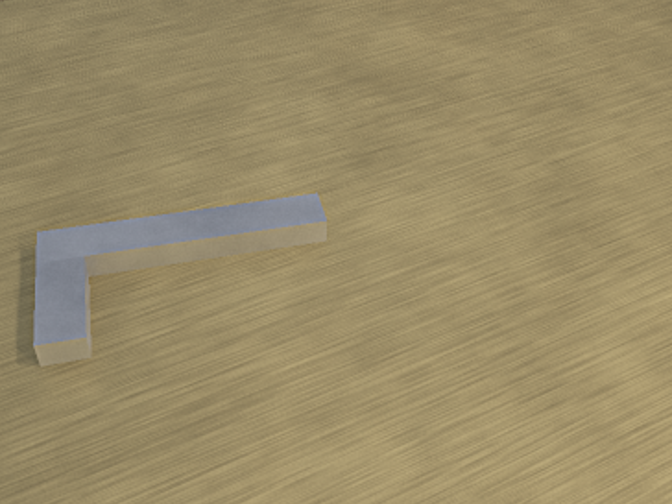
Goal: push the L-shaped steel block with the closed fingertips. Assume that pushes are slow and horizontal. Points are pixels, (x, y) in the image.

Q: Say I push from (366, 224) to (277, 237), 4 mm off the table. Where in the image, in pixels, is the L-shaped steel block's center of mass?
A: (154, 254)

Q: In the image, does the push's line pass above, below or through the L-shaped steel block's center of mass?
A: Through it

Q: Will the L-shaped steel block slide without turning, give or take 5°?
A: Yes.
